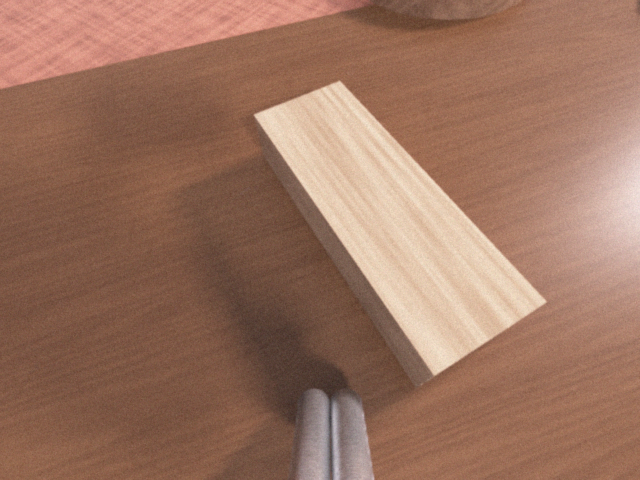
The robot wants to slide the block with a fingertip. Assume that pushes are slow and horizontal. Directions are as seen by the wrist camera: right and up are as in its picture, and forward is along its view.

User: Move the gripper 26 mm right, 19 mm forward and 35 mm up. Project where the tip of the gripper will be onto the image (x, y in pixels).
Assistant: (398, 291)

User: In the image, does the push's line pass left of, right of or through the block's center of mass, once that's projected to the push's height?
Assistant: Right of it

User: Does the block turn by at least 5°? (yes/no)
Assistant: yes
